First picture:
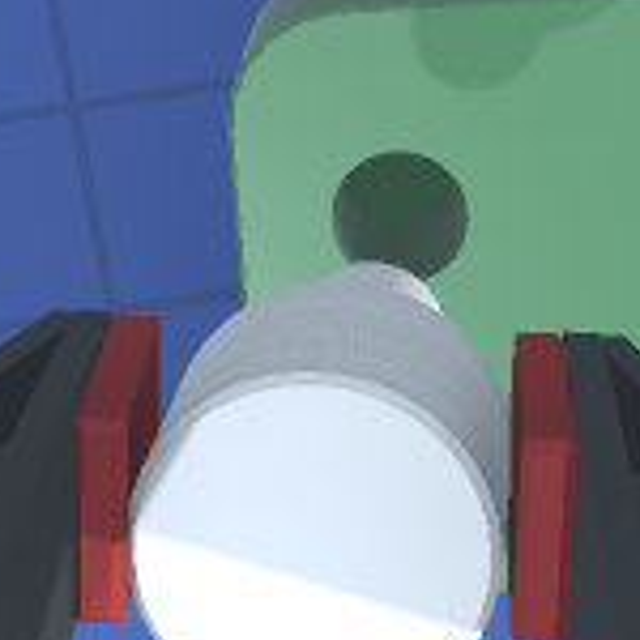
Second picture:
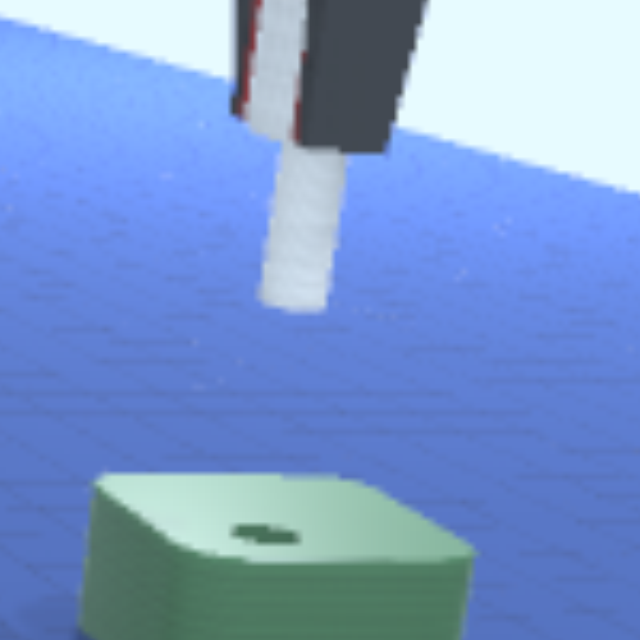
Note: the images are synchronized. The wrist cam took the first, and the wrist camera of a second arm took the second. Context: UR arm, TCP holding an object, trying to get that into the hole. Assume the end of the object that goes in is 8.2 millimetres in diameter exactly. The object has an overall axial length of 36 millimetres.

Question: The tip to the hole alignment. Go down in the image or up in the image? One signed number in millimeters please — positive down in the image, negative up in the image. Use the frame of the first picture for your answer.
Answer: 1.0
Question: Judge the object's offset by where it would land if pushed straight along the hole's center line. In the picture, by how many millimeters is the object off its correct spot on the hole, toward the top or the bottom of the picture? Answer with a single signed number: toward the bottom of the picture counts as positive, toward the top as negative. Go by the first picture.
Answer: -1.0 mm
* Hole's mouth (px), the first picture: (399, 218)
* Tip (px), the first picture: (372, 331)
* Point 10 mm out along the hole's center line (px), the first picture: (397, 258)
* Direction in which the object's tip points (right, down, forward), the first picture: [0.09, -0.32, 0.94]
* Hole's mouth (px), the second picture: (265, 534)
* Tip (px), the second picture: (292, 302)
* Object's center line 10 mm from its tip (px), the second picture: (304, 220)
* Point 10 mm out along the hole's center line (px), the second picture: (276, 457)
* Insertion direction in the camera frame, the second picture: [-0.09, 0.93, 0.36]
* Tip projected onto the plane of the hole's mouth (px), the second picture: (261, 537)
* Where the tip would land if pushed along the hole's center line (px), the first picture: (382, 203)
